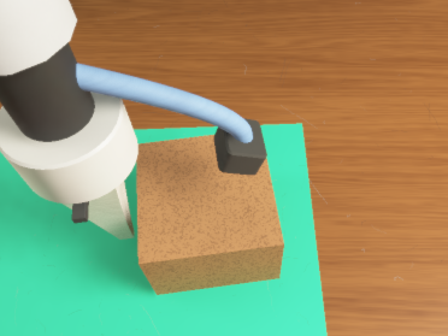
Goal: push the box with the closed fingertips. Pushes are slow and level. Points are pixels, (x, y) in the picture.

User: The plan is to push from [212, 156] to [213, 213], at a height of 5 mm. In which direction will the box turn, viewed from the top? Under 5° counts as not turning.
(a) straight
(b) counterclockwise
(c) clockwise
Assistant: a
